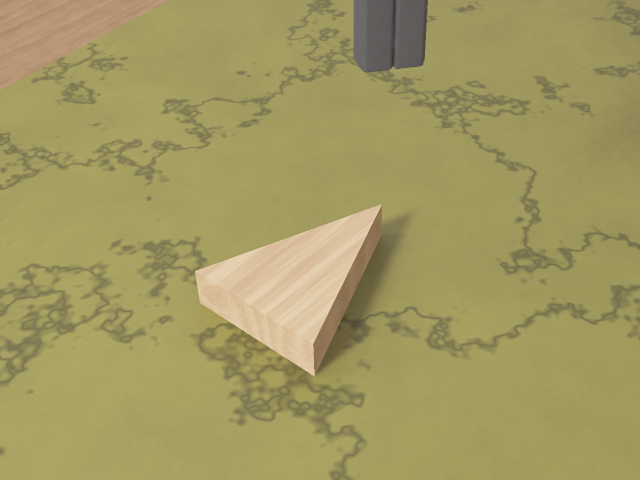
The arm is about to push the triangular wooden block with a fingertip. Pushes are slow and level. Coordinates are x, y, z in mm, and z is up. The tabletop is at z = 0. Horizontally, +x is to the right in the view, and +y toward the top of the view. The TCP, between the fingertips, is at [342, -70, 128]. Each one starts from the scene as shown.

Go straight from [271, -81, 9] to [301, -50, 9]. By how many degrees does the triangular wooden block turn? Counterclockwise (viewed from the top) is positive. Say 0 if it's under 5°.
0

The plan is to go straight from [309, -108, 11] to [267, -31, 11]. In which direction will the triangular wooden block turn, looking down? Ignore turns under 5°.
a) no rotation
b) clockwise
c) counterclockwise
b

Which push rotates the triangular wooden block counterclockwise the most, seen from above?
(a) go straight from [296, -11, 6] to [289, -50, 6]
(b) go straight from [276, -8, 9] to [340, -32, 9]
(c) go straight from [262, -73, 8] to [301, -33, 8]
(a)

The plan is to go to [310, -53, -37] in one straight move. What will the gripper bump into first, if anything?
The triangular wooden block

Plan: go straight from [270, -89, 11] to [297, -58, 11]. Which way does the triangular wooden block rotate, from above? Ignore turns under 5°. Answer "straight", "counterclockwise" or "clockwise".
straight

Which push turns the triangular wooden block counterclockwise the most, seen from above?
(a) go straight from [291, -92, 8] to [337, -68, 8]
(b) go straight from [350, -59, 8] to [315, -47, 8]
(a)

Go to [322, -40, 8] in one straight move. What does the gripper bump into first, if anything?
The triangular wooden block

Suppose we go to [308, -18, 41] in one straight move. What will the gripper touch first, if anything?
Nothing

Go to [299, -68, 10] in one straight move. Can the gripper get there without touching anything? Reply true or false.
false

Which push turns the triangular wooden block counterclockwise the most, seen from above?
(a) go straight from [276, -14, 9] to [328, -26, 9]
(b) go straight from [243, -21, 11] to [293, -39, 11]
(b)
